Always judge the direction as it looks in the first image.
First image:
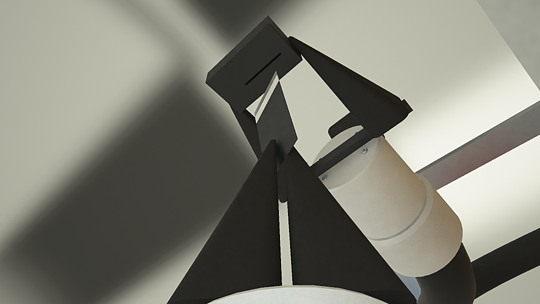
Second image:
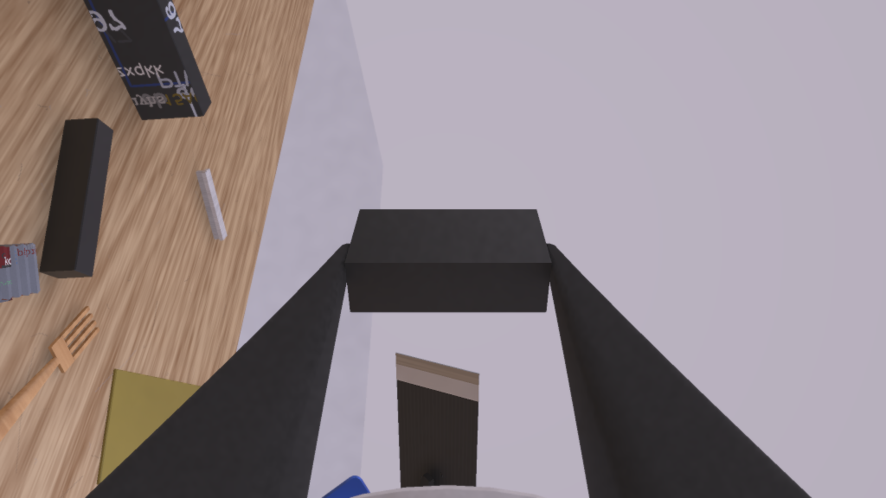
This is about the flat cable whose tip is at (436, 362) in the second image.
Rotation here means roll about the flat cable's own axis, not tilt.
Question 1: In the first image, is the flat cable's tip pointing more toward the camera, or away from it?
away
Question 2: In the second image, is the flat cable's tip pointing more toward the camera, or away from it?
toward
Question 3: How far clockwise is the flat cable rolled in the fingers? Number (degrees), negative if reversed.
28.6
